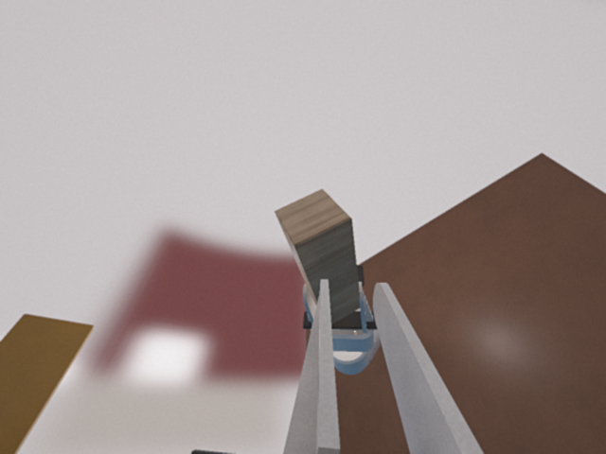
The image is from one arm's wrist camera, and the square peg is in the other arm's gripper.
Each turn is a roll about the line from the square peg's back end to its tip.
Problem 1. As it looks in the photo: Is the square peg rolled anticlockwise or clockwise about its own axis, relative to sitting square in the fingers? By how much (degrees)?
29° anticlockwise
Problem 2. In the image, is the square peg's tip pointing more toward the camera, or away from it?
Toward
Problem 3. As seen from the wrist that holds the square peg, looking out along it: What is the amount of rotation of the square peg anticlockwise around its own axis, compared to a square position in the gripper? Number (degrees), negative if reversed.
-29
